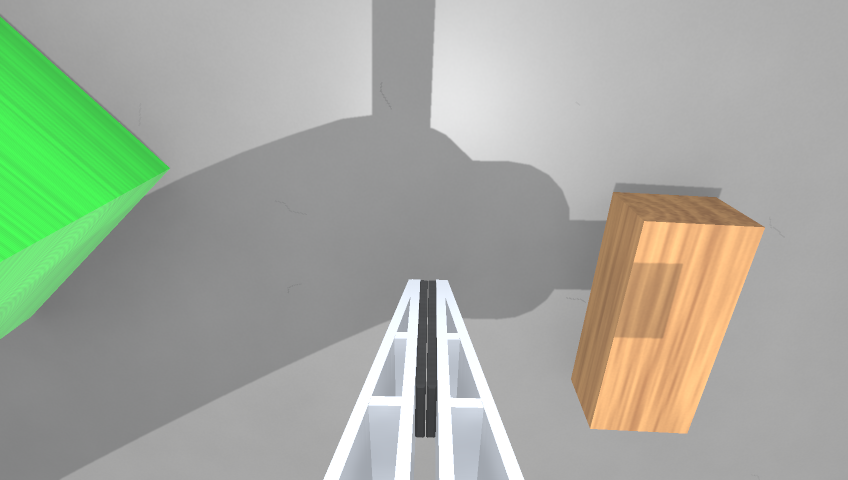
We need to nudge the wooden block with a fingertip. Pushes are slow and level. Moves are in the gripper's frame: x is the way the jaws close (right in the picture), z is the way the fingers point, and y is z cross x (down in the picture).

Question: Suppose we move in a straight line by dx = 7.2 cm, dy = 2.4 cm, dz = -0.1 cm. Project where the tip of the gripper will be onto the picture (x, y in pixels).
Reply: (646, 370)

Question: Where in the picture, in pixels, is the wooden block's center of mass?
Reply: (651, 316)

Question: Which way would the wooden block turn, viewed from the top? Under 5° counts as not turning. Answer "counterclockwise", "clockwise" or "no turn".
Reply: counterclockwise
